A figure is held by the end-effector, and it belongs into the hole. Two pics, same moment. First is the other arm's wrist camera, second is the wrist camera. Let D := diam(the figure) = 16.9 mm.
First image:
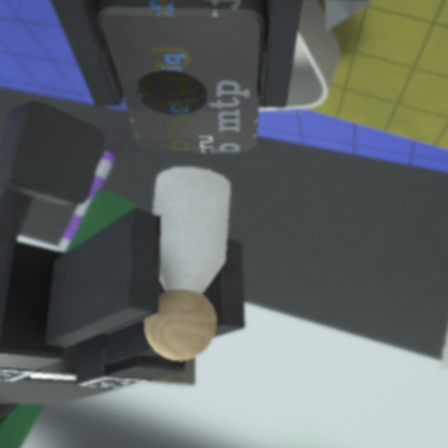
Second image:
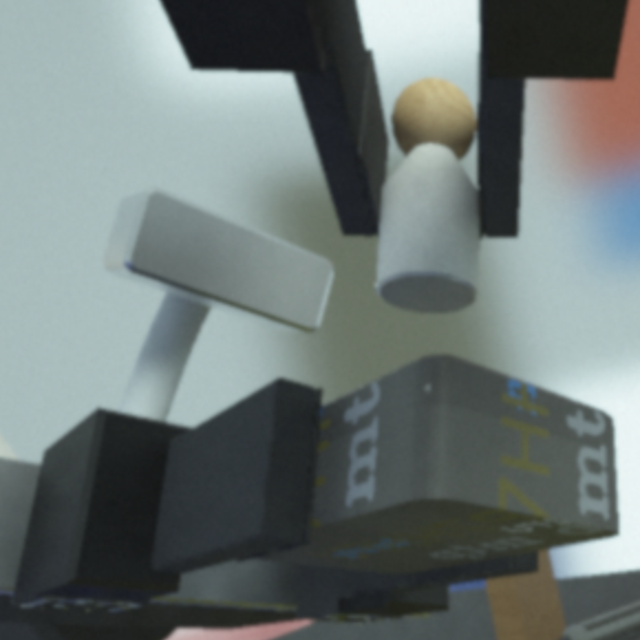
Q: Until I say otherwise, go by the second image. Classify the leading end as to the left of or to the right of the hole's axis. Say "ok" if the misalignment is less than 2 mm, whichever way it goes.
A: Right
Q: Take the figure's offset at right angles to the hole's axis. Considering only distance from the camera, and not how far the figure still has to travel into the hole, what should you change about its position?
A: Move it closer to the camera
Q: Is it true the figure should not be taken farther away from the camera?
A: Yes
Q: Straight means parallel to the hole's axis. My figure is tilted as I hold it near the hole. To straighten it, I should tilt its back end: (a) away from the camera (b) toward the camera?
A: a
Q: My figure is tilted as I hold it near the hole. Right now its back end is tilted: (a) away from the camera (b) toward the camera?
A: b
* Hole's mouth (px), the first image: (172, 94)
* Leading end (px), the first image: (193, 181)
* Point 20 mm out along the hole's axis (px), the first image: (167, 164)
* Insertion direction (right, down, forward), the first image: [-0.01, -0.93, 0.37]
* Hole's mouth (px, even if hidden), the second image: (389, 425)
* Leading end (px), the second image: (427, 295)
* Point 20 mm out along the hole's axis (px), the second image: (395, 307)
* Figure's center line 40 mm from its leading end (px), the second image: (435, 89)
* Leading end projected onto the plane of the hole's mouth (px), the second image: (422, 434)
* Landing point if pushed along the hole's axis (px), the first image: (197, 94)
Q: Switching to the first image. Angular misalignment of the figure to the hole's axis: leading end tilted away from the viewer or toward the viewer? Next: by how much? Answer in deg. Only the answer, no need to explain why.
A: Toward, 5°
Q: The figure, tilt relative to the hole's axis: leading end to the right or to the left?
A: Right
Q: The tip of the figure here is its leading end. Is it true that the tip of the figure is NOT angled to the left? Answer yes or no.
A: yes
